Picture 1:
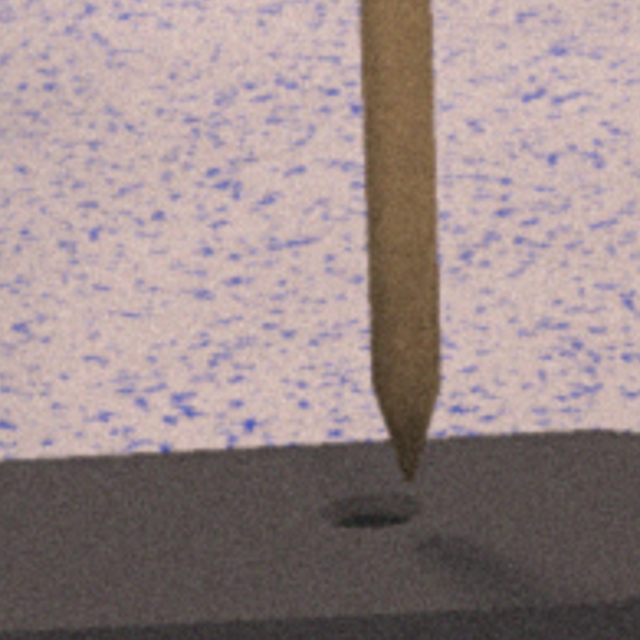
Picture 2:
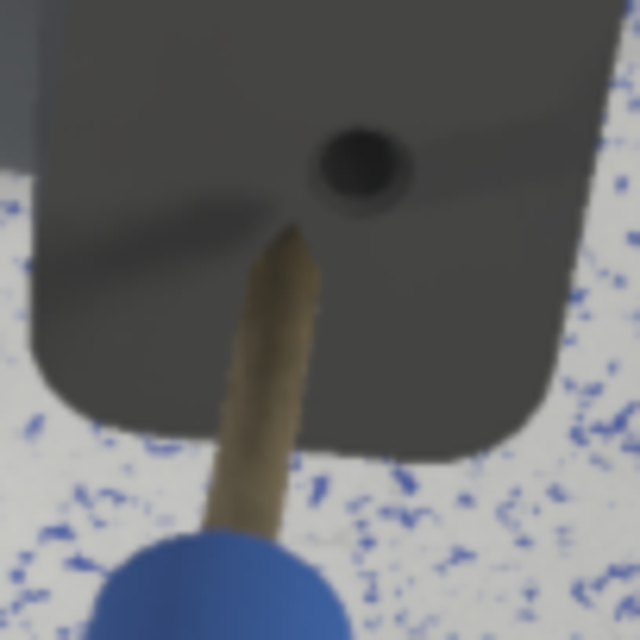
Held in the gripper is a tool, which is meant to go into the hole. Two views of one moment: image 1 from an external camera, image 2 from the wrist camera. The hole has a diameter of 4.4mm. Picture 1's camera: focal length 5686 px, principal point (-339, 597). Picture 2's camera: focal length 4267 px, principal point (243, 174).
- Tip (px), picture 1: (409, 480)
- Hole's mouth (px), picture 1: (371, 511)
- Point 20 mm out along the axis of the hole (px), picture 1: (349, 173)
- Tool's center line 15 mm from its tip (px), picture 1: (402, 234)
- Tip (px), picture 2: (293, 226)
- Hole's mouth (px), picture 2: (360, 171)
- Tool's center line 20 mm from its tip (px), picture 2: (260, 414)
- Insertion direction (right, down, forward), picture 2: [-0.02, -0.46, 0.89]
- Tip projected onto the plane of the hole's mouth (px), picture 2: (291, 201)
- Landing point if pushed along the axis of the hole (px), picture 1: (412, 529)
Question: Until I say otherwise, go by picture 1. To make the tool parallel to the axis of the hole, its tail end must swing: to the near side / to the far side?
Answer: Far side
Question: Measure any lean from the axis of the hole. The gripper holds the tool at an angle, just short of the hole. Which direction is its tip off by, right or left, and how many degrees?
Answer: Left, 2 degrees
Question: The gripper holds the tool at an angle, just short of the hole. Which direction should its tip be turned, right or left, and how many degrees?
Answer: Right, 2 degrees
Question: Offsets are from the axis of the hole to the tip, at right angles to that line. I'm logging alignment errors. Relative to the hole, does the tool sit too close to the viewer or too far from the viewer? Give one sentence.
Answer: It sits too close to the viewer.
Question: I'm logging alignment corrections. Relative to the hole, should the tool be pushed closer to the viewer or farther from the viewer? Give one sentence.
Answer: It should be pushed farther from the viewer.
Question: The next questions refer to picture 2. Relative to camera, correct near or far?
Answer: Near
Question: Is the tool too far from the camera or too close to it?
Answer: Too far from the camera, by 1.6 mm.
